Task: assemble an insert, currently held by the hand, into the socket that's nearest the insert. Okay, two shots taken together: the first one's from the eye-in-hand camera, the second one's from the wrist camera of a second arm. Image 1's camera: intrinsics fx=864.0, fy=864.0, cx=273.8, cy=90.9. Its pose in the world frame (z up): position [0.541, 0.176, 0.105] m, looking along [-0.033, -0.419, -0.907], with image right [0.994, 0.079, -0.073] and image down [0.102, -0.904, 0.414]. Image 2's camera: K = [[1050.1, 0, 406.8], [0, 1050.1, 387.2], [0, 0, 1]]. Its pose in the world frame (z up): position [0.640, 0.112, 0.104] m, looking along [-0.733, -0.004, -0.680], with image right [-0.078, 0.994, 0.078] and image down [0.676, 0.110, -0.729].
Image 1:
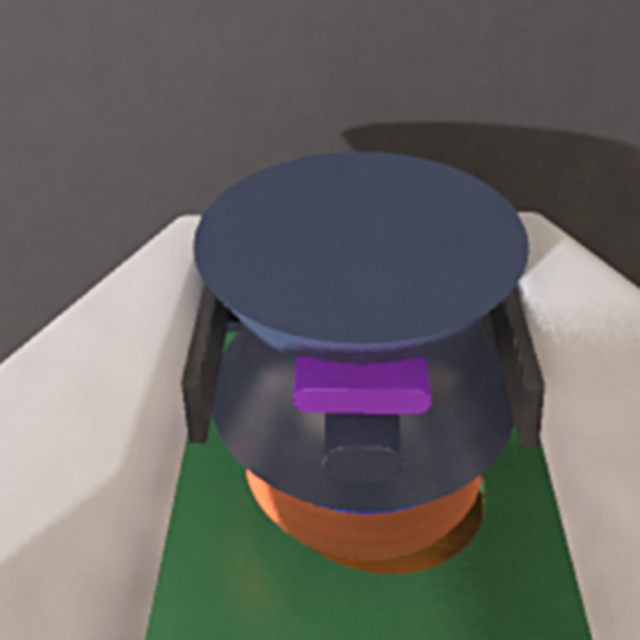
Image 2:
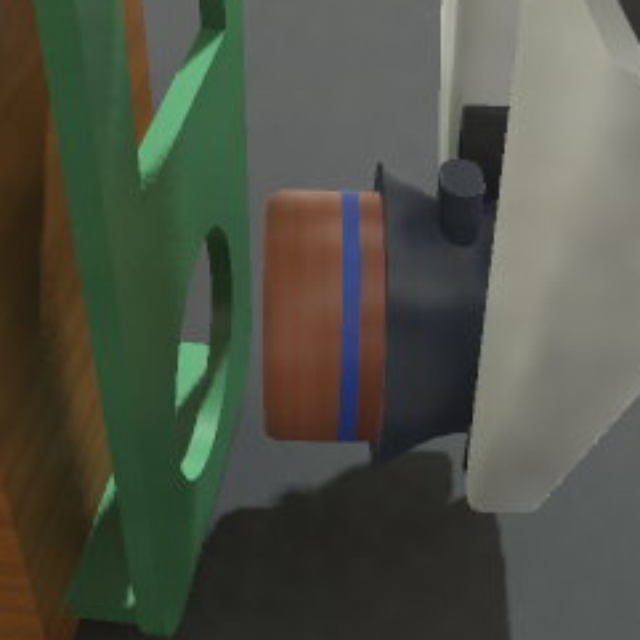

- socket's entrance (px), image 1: [372, 469]
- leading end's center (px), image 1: [362, 459]
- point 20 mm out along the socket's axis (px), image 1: [394, 345]
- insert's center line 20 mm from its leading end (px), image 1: [359, 323]
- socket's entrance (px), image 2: [207, 353]
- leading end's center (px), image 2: [267, 316]
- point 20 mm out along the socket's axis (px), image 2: [386, 373]
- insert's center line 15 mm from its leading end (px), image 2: [404, 318]
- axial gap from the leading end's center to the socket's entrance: 6.5 mm
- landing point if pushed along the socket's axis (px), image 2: [209, 309]
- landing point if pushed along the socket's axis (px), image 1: [356, 498]

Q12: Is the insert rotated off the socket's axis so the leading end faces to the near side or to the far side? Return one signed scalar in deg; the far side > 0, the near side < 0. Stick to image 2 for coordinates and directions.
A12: -5.6

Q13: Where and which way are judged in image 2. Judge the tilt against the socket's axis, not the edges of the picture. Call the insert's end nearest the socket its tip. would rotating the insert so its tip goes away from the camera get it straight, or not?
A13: yes

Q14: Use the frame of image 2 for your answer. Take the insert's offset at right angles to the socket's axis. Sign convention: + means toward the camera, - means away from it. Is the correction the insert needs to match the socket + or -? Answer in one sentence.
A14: The correction is -.

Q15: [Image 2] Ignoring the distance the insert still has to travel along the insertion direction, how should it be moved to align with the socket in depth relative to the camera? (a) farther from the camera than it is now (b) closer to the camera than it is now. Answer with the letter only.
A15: a

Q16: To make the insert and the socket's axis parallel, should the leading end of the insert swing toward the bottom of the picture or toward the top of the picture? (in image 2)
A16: up

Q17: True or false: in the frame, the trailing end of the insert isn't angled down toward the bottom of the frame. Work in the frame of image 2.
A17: True
